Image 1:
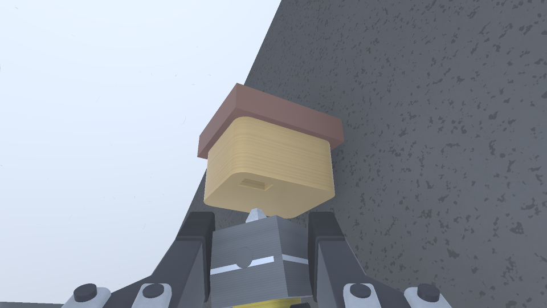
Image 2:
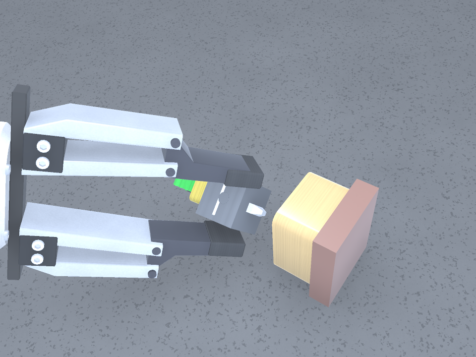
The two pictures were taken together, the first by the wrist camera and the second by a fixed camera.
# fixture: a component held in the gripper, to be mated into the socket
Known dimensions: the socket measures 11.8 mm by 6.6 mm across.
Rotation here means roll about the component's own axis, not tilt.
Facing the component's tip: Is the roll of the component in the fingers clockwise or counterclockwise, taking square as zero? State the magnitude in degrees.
Clockwise, 26.0 degrees
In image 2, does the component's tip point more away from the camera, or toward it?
Toward
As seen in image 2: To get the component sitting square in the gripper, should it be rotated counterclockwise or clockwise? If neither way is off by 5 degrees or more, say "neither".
Counterclockwise
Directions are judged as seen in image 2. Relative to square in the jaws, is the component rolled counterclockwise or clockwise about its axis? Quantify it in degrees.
Clockwise, 26.0 degrees
